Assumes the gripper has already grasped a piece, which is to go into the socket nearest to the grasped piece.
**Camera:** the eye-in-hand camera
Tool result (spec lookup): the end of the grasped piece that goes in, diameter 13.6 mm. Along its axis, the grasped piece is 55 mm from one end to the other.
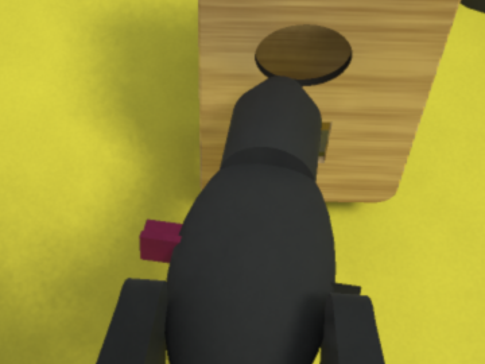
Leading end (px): (281, 94)
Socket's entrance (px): (303, 56)
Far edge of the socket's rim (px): (303, 86)
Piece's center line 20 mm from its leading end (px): (266, 182)
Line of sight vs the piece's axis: 38.2 degrees
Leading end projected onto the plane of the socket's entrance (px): (280, 72)
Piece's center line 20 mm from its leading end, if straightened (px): (284, 205)

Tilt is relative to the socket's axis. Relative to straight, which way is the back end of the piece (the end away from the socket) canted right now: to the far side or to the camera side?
Camera side

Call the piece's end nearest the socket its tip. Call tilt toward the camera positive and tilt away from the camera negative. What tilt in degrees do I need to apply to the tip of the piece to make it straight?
+15.2°

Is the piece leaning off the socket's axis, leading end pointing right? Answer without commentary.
Yes

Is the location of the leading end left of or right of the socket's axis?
Left

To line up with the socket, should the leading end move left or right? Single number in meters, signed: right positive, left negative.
0.0037

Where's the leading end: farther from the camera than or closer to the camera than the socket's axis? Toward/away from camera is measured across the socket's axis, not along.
Farther

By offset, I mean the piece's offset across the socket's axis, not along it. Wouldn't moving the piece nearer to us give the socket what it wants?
Yes
